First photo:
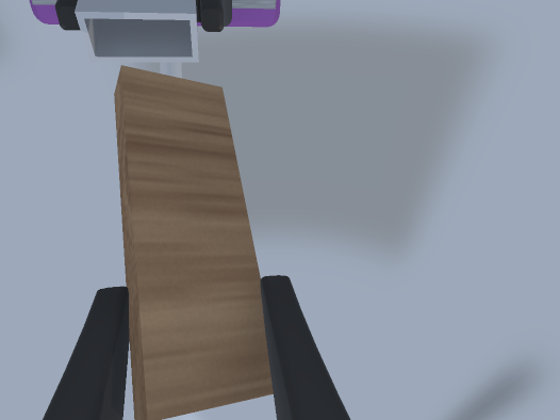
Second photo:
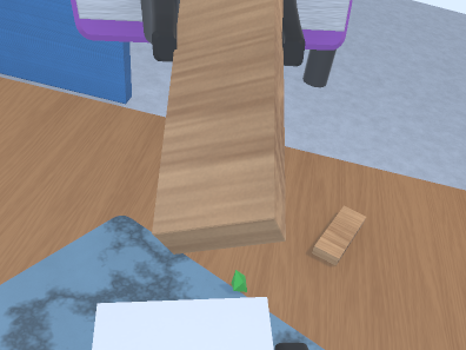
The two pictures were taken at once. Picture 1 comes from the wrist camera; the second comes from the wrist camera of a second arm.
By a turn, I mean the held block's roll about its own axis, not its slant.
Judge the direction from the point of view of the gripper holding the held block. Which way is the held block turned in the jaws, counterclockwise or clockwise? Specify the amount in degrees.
clockwise, 22.3°
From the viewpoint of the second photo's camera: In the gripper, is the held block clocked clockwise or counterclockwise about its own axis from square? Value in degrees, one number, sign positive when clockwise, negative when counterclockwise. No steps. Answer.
-22.3
